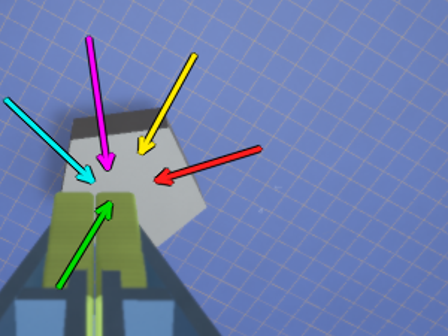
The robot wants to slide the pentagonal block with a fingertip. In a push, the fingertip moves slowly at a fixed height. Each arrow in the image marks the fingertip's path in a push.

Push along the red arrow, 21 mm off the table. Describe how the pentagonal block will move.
It slides along with almost no turn.
